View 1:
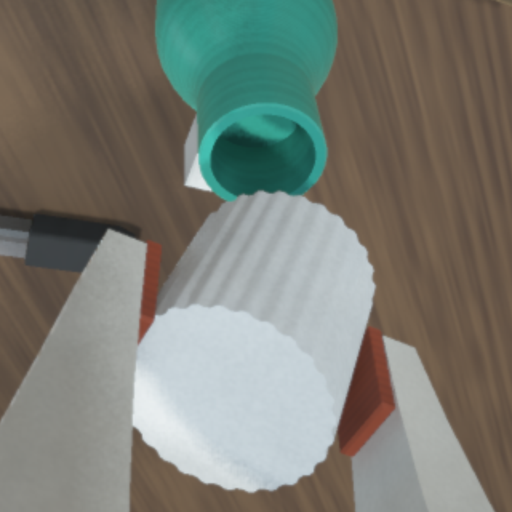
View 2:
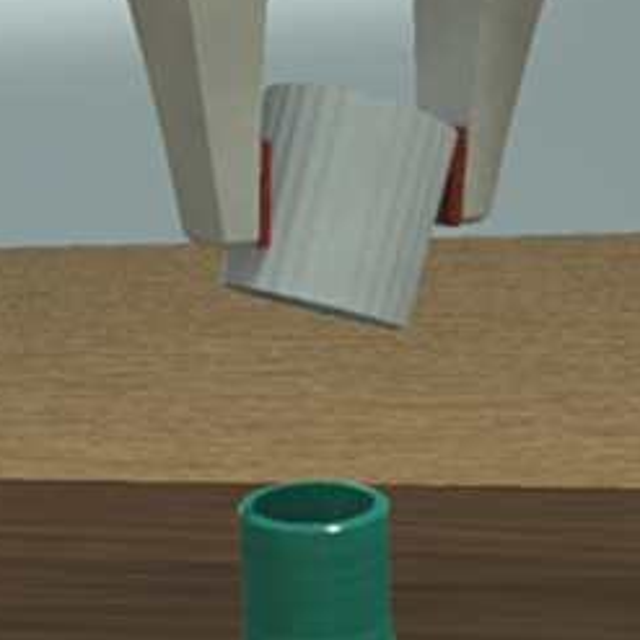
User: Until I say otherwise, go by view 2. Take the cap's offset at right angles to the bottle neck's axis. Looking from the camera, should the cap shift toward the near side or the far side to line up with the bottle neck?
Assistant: Far side
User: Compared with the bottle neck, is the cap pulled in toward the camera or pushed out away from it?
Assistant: Pulled in
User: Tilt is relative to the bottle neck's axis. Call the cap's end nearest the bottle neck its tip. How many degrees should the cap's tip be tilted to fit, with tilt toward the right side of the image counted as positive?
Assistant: 16°
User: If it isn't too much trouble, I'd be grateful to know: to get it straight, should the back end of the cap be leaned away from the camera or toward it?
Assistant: Toward
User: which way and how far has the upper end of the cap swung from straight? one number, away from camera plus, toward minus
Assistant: +15°
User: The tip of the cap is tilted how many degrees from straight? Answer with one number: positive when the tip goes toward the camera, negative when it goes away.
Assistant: +15°
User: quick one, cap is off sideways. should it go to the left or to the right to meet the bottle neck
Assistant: to the left
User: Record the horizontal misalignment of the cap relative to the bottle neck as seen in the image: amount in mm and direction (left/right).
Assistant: 0.7 mm right
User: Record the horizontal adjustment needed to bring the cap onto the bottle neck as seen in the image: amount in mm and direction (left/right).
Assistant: 0.7 mm left
